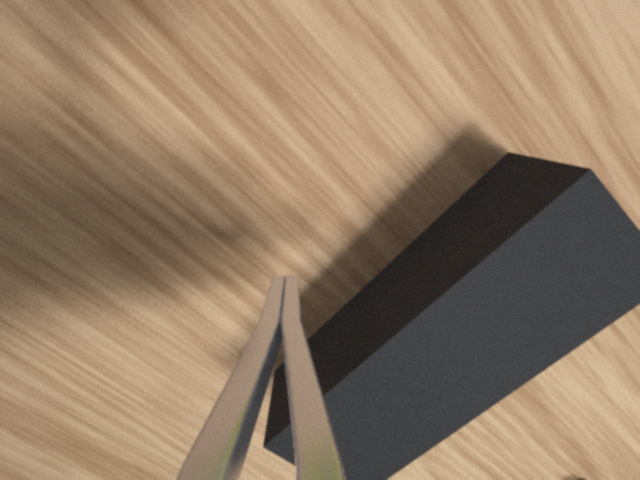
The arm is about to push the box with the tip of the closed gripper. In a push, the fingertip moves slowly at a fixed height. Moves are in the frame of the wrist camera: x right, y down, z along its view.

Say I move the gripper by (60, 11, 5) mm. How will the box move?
It slides, and turns clockwise by about 20° (seen from above).

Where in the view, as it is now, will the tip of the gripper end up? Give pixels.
(452, 315)

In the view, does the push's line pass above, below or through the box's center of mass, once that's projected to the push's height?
Above it
